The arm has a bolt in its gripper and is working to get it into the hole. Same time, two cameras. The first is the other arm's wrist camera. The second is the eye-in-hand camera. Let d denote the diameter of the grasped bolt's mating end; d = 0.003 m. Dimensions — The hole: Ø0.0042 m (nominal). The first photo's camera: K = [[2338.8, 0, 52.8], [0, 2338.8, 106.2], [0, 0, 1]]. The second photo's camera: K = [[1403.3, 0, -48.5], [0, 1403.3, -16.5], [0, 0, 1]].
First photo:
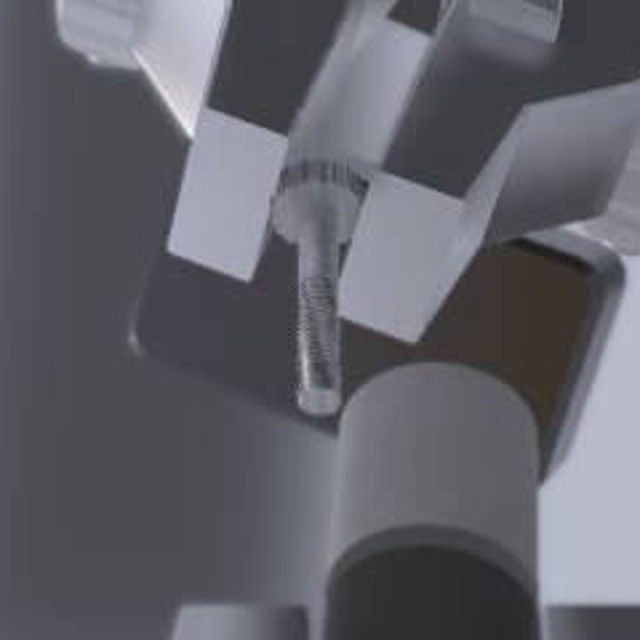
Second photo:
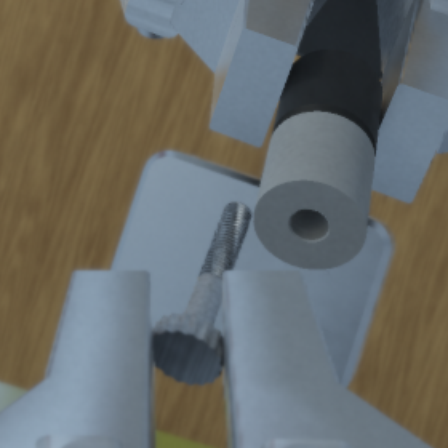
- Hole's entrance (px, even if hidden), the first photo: (438, 436)
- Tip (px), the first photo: (319, 402)
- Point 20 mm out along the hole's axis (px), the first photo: (445, 239)
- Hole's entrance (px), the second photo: (309, 225)
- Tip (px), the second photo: (238, 211)
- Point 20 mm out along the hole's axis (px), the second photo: (288, 348)
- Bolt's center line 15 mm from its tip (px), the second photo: (200, 315)
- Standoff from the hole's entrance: 10 mm
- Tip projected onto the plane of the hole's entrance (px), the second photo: (251, 156)
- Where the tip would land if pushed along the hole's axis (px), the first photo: (309, 505)
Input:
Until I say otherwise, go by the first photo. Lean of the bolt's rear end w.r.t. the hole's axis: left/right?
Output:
Left
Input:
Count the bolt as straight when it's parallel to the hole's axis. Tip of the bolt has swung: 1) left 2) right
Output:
2
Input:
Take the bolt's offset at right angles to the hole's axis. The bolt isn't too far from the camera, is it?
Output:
Yes, it is.
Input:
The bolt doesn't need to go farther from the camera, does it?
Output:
No, it doesn't.
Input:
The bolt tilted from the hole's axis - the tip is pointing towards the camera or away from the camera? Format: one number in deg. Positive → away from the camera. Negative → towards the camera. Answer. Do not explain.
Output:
6
